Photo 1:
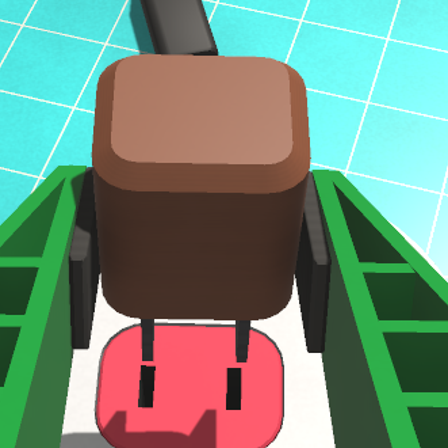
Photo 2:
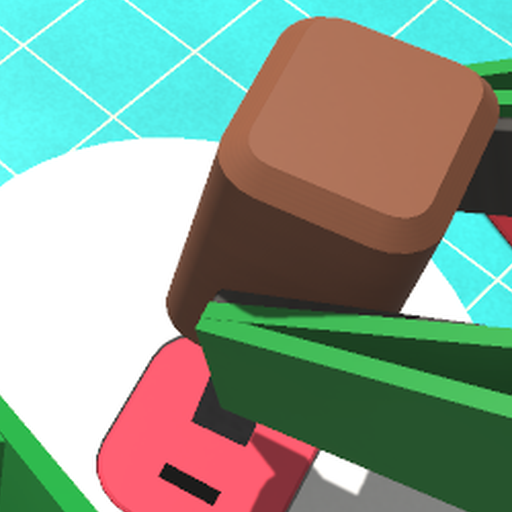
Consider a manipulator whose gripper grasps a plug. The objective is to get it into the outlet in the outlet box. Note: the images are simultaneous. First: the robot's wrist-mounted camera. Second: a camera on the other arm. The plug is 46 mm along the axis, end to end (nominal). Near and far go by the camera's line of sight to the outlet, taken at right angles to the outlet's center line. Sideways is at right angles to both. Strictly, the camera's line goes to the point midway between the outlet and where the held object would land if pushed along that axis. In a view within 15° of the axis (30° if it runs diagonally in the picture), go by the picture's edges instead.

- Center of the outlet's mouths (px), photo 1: (190, 387)
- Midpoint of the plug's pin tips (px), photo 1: (194, 344)
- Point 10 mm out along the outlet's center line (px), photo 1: (189, 352)
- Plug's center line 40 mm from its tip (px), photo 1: (200, 145)
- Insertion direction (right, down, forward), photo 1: [0.00, 0.57, 0.82]
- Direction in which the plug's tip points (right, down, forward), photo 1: [-0.03, 0.60, 0.80]
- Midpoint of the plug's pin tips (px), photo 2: (242, 387)
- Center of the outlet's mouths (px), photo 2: (213, 442)
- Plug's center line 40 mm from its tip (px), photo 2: (346, 157)
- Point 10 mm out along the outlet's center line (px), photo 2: (234, 402)
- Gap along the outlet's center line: 1.22 cm
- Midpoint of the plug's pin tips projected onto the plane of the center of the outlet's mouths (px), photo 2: (215, 437)
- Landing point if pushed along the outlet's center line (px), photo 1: (195, 387)
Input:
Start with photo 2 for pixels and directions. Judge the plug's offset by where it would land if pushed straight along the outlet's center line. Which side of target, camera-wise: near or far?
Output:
Far.
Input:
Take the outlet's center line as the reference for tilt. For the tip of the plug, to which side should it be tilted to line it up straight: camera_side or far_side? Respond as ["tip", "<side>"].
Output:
["tip", "far_side"]
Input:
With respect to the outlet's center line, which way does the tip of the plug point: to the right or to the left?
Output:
Right
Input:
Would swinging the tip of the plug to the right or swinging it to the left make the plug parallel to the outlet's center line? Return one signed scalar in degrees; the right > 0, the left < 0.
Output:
-2
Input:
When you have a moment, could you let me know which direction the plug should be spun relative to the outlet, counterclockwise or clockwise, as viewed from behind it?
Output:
Clockwise
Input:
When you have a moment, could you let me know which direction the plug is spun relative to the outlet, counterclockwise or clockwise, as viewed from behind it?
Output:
Counterclockwise
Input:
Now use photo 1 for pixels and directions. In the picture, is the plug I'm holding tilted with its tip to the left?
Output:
Yes
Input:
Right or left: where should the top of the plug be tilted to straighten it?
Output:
left
